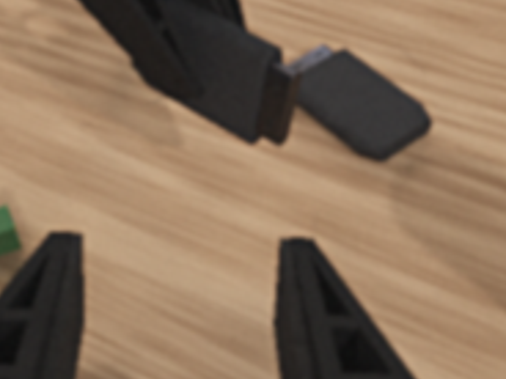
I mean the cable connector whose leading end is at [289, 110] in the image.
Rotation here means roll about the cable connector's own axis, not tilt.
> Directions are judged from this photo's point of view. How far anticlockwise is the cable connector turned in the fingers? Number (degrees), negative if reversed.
-19
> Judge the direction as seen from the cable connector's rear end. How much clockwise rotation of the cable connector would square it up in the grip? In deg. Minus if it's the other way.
19
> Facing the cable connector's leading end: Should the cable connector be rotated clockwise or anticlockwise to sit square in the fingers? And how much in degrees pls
Anticlockwise, 19 degrees
